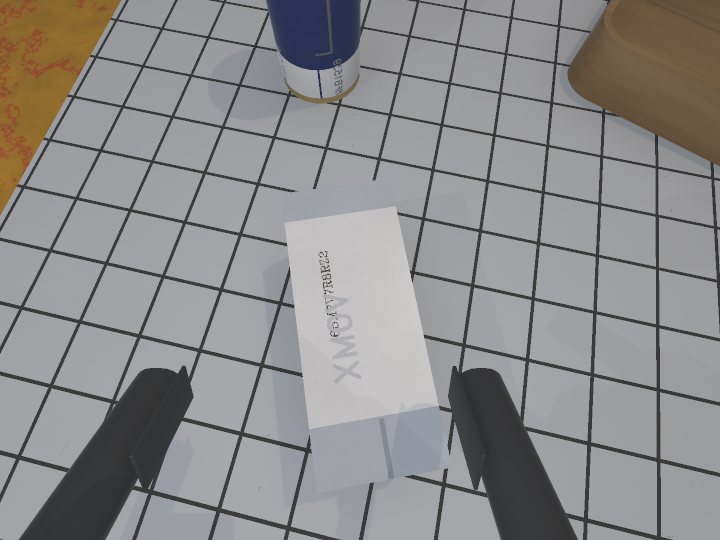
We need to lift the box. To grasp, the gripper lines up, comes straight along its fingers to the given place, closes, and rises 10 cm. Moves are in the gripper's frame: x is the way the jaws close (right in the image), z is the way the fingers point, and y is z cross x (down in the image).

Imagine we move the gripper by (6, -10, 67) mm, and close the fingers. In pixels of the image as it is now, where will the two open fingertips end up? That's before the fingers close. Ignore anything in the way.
(259, 250) and (432, 250)

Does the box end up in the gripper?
Yes.
